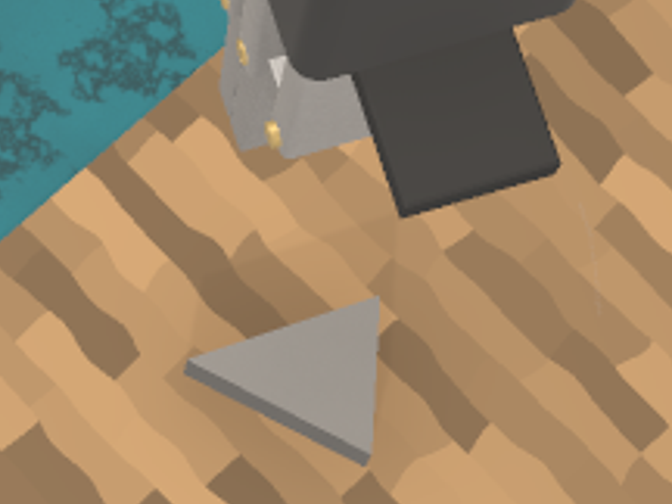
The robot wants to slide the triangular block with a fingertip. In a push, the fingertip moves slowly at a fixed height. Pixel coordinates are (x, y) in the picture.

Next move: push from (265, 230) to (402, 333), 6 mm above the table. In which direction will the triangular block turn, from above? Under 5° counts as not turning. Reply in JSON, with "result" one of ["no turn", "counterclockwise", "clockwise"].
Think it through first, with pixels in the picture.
In the picture, it goes mostly right.
The center of mass is at (309, 376).
The push's line passes above the center of mass.
Pushing right, above the center of mass, turns it clockwise.
Answer: {"result": "clockwise"}
